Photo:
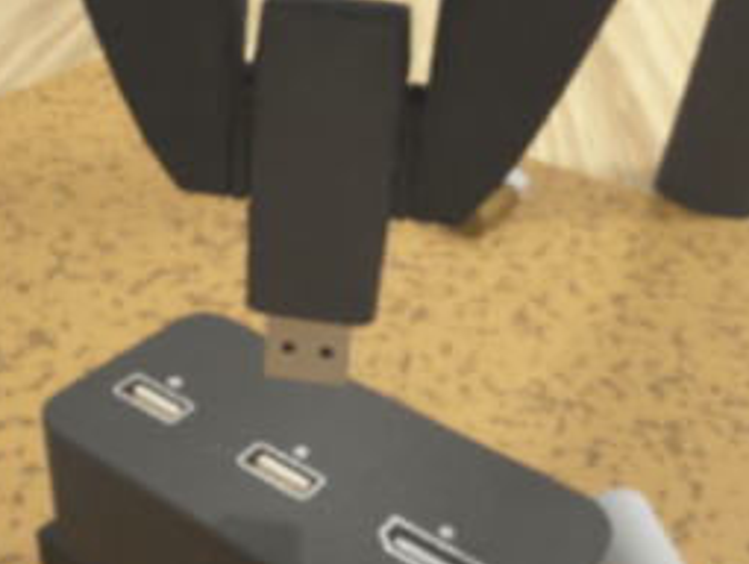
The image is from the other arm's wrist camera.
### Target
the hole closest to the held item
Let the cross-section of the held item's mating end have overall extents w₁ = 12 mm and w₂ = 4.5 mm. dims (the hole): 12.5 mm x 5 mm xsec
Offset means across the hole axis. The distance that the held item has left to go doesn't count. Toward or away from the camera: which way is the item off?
Toward the camera
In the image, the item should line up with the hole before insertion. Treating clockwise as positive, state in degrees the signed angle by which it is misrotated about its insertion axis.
-29°
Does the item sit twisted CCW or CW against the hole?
It sits twisted 29° CCW.
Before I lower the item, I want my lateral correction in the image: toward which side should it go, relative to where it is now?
The left.
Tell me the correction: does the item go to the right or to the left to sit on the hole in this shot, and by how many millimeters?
To the left, 2.7 millimeters
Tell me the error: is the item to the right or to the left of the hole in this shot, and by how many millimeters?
To the right, 2.7 millimeters
